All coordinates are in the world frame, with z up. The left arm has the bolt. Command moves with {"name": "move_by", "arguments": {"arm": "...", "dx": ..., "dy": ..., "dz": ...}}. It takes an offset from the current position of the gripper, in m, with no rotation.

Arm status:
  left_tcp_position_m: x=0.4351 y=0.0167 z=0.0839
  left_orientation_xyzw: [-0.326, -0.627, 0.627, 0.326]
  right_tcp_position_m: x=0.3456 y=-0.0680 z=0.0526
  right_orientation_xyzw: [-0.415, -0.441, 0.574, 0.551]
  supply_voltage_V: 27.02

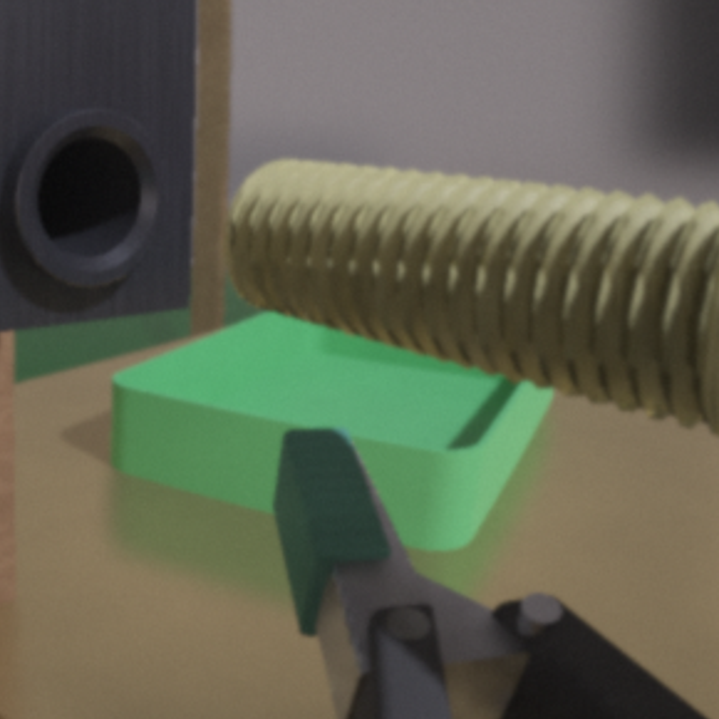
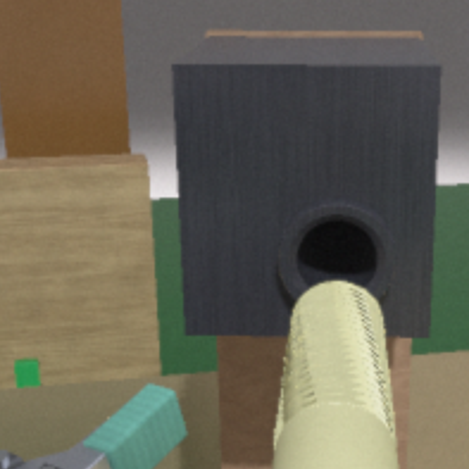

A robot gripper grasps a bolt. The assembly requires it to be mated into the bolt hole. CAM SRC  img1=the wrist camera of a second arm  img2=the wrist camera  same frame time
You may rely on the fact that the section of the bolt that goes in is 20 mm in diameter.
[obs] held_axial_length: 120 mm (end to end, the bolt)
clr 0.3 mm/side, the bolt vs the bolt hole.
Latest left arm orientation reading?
[-0.326, -0.627, 0.627, 0.326]
